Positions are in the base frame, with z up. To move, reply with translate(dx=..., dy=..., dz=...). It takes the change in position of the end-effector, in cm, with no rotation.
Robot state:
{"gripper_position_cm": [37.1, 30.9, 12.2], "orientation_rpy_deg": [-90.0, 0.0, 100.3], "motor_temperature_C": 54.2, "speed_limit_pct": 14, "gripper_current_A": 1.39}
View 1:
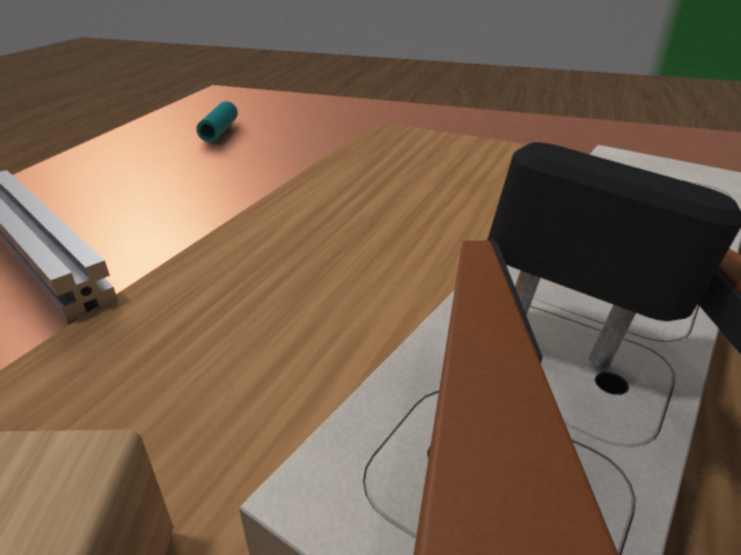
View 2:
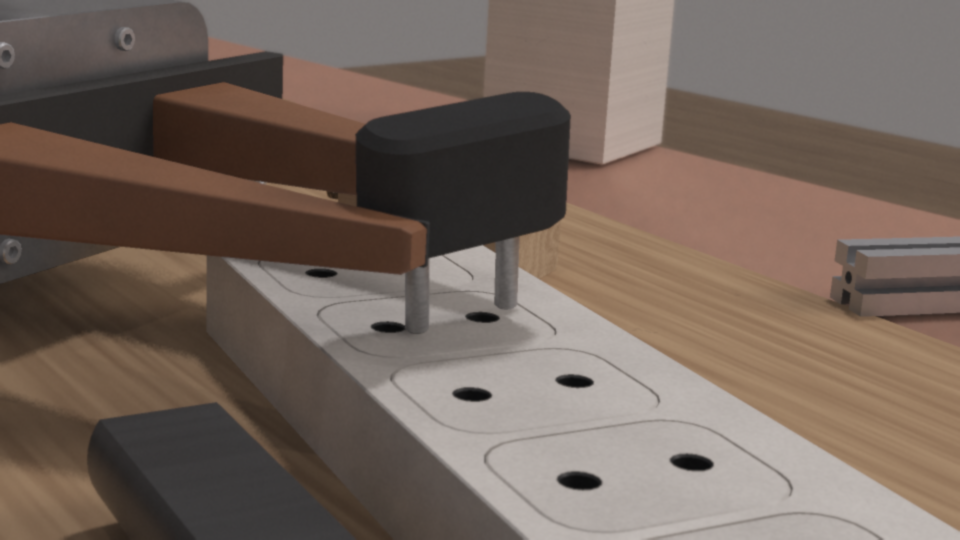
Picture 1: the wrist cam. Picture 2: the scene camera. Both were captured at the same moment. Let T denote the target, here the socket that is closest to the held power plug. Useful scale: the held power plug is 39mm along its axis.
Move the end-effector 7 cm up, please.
translate(dx=0.0, dy=0.0, dz=7.0)

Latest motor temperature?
54.2 C

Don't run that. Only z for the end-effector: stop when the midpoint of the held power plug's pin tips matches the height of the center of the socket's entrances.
translate(dx=0.0, dy=0.0, dz=-0.1)
